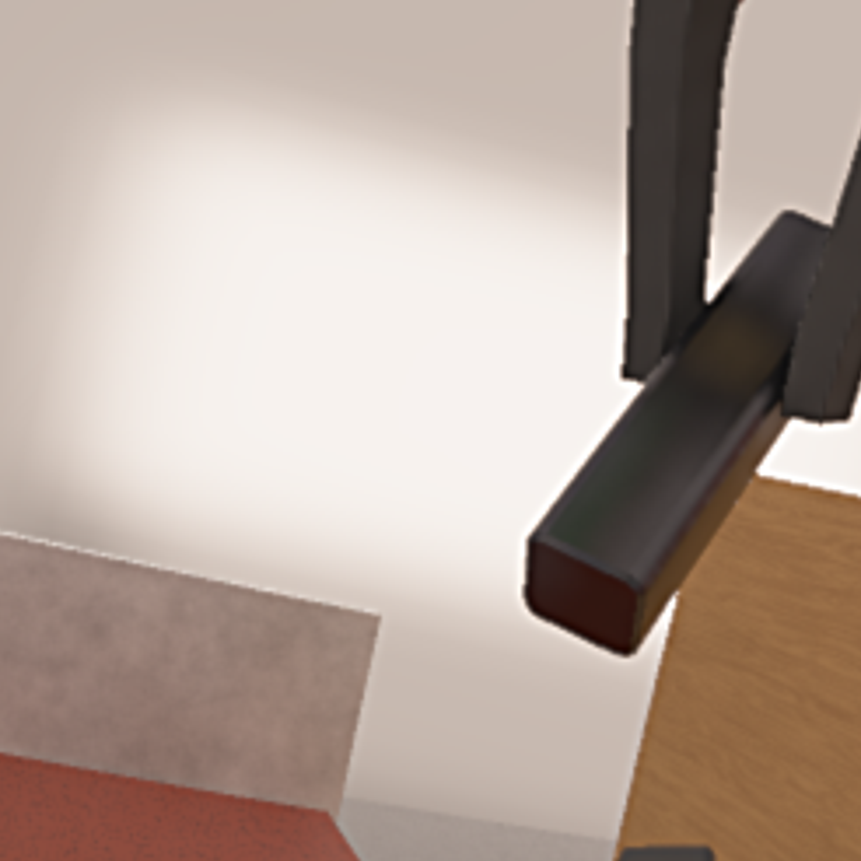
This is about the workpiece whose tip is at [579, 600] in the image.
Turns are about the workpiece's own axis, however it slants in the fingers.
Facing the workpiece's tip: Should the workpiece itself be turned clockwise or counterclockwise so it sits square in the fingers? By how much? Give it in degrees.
Counterclockwise, 15°
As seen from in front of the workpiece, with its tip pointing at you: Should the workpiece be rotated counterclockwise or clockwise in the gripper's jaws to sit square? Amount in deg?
Counterclockwise, 15°
